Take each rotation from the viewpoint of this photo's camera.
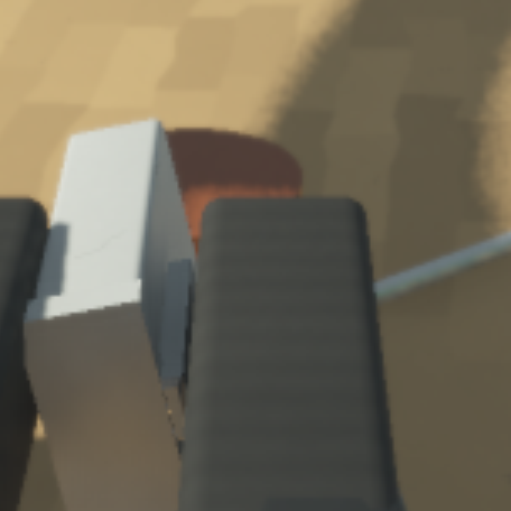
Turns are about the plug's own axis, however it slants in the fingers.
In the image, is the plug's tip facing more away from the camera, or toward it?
Away

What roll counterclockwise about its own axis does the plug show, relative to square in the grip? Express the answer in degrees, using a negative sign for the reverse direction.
12
